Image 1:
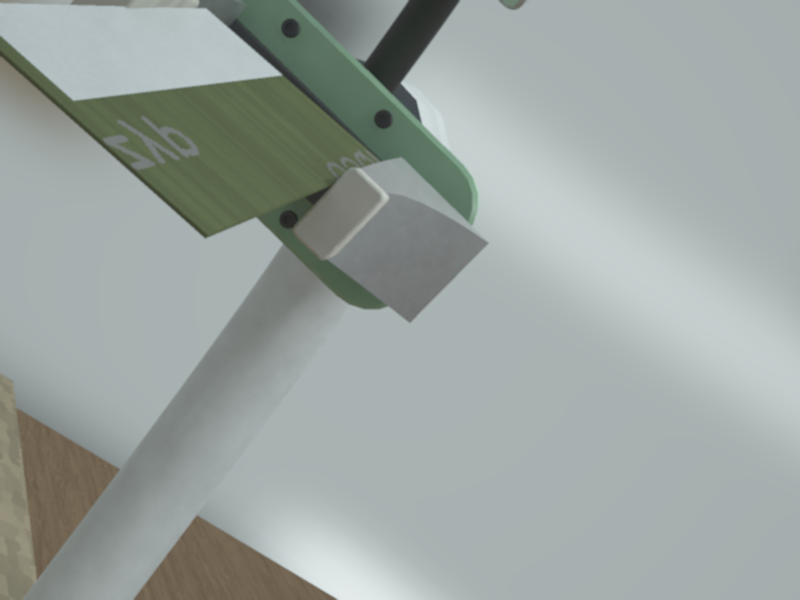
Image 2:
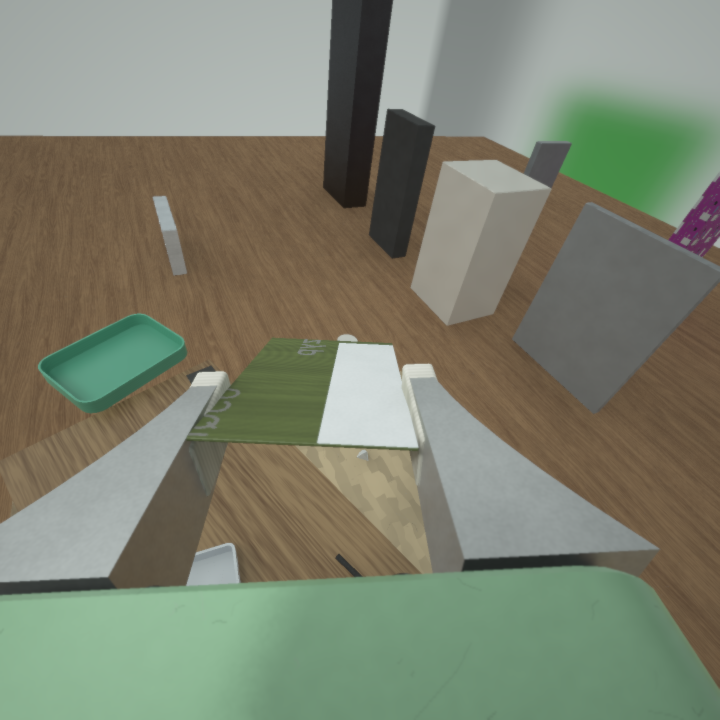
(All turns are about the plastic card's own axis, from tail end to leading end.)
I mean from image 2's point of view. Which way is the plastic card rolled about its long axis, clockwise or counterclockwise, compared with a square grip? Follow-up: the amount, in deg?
clockwise, 4 degrees
